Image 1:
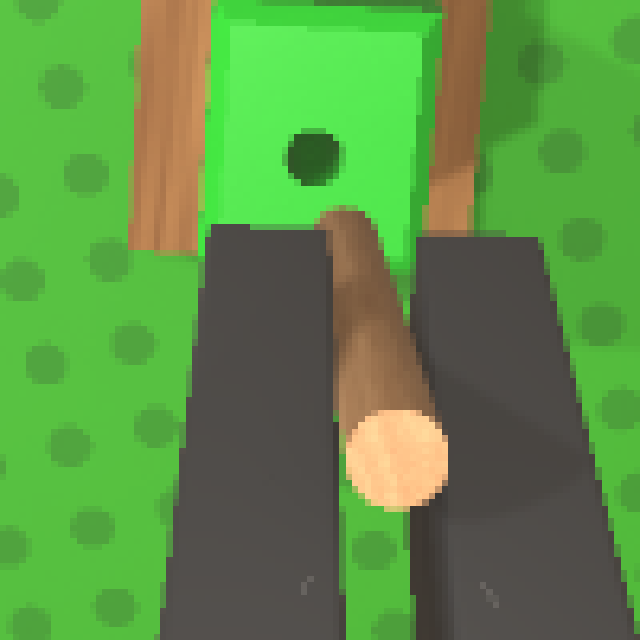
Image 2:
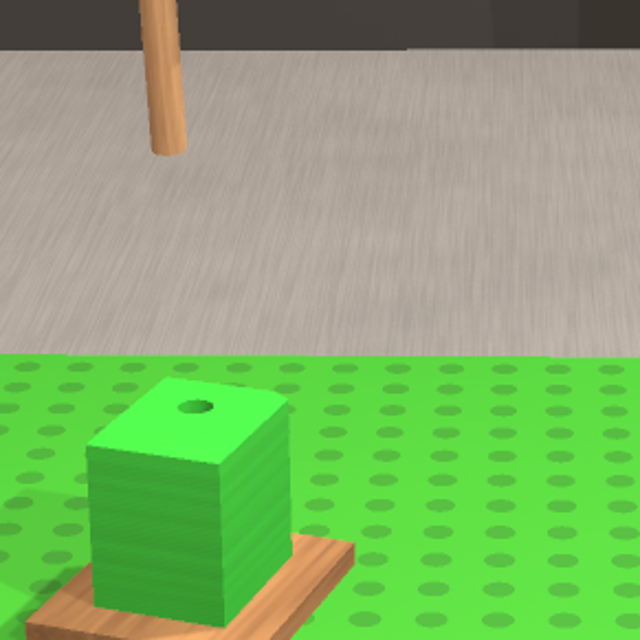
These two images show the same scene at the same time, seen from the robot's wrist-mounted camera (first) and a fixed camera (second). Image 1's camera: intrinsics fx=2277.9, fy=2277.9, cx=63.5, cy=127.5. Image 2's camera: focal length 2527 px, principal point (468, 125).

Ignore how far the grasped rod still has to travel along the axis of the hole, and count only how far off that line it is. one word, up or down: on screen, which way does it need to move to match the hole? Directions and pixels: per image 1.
down
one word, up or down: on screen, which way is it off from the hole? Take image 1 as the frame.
up
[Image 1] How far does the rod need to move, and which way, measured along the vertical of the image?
4.3 mm toward the bottom
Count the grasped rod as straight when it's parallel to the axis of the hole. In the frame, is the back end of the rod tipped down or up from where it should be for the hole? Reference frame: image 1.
up
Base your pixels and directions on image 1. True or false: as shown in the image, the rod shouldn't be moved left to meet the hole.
False
